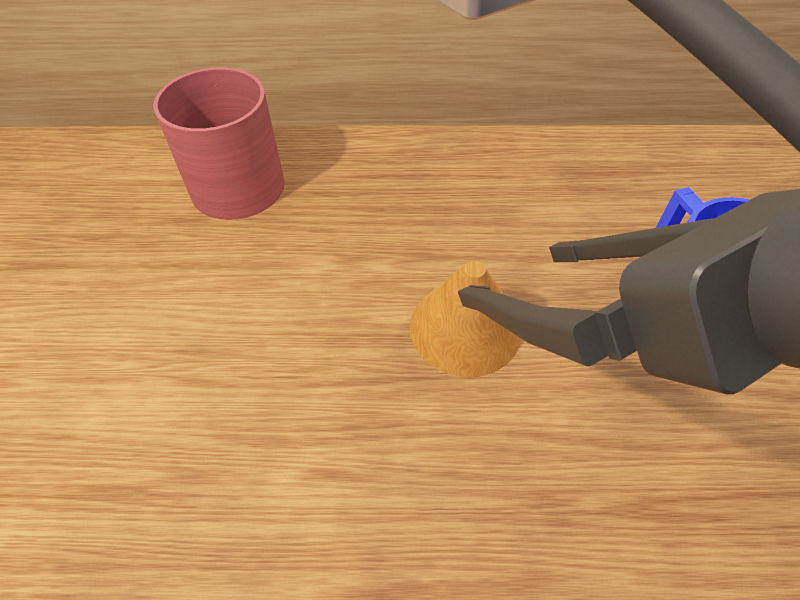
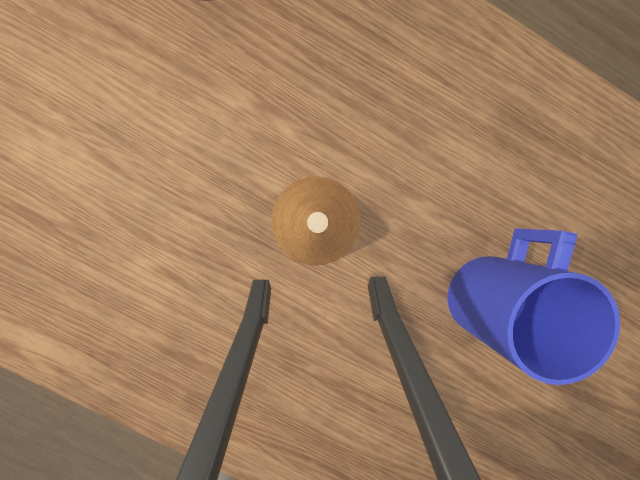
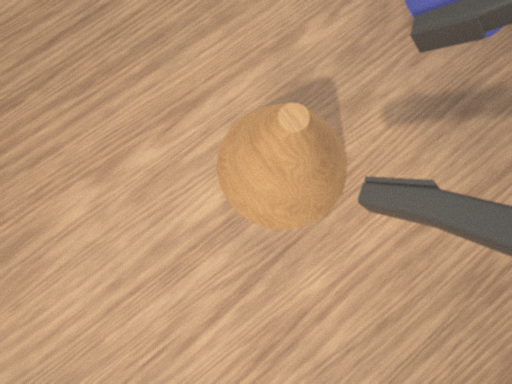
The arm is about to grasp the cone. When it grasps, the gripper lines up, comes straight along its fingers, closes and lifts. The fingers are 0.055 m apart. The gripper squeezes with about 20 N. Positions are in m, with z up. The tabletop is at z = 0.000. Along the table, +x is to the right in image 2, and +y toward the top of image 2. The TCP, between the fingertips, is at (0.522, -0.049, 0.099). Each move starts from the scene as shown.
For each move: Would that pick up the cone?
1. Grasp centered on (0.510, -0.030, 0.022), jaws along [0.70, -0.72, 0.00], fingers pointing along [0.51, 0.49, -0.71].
No.
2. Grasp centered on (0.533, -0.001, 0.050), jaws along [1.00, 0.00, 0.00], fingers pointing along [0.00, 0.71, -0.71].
No.
